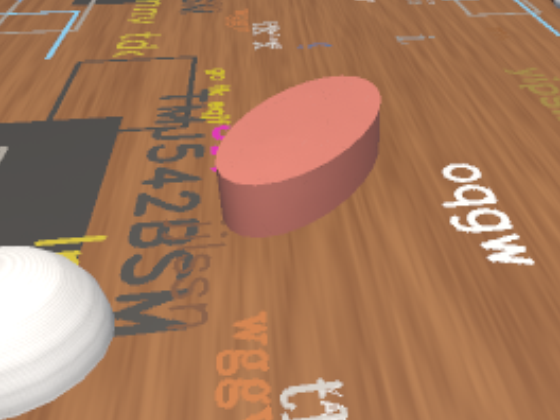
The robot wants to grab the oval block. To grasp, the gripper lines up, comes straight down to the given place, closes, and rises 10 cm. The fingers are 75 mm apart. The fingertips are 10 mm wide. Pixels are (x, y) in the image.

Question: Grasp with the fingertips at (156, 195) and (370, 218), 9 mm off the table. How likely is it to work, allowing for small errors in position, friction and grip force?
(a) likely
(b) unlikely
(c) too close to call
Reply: c
